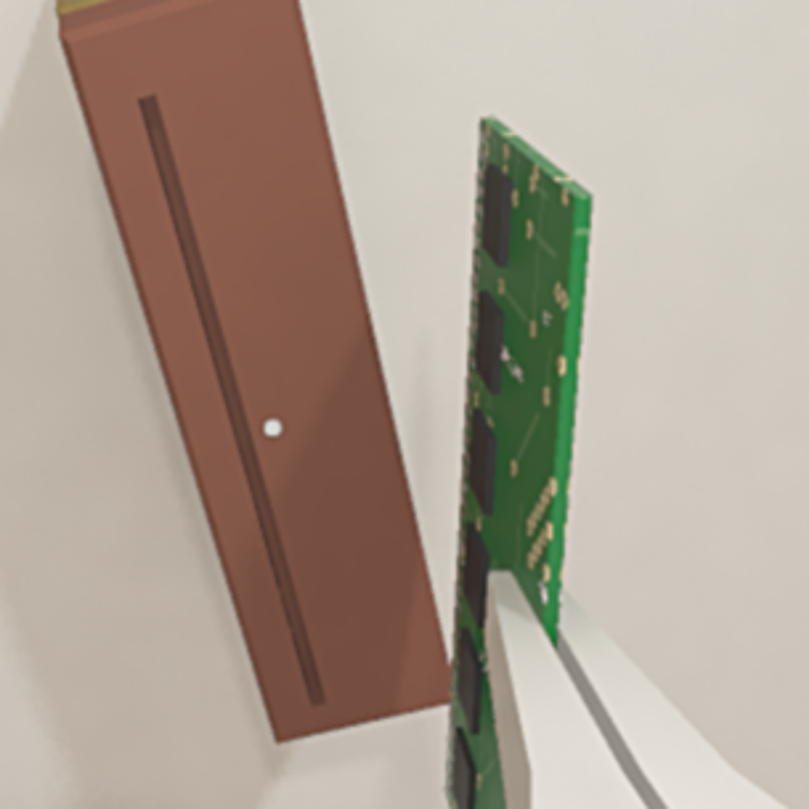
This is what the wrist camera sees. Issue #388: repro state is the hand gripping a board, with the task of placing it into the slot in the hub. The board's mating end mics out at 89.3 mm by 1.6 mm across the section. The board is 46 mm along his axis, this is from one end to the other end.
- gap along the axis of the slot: 8 mm
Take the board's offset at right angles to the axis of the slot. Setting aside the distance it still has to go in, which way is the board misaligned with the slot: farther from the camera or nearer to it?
Farther
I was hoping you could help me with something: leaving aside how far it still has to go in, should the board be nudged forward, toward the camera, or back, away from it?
forward
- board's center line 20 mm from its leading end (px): x=497, y=548
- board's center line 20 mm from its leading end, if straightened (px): x=502, y=570
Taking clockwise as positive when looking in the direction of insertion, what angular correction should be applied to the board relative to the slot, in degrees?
-14.1°
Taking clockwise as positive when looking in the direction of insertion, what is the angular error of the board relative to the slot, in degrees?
14.1°
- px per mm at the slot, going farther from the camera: 7.0
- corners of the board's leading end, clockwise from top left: x=478, y=135, x=492, y=135, x=457, y=776, x=445, y=776
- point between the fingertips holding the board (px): x=513, y=599
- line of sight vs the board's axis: 24.0°
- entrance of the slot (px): x=242, y=434
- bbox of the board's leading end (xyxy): [445, 135, 492, 776]
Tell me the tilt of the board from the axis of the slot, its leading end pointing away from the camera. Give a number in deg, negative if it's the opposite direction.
+8.1
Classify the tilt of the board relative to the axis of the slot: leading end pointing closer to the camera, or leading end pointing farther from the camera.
farther
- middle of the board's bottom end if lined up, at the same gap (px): x=247, y=463
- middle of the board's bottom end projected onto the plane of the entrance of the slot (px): x=455, y=453
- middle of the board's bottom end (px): x=466, y=482
